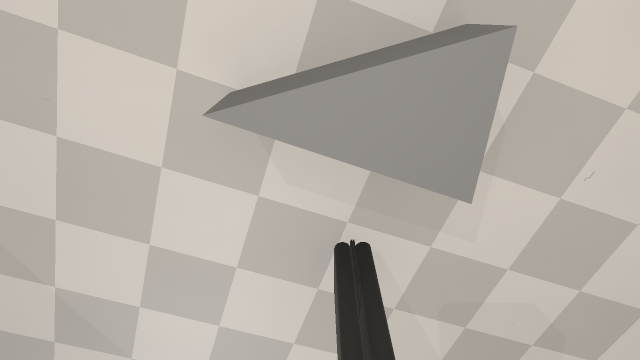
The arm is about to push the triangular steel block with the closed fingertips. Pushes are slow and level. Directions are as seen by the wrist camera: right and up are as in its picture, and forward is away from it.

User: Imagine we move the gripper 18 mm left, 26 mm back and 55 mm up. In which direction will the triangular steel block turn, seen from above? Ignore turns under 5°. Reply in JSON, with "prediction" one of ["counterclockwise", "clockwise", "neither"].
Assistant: {"prediction": "clockwise"}

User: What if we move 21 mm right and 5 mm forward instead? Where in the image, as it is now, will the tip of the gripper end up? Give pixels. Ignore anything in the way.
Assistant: (405, 263)

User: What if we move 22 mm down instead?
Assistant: (351, 327)

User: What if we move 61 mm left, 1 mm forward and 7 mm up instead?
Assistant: (181, 246)

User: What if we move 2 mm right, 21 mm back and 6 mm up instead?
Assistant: (363, 265)

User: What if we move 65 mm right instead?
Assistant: (533, 267)
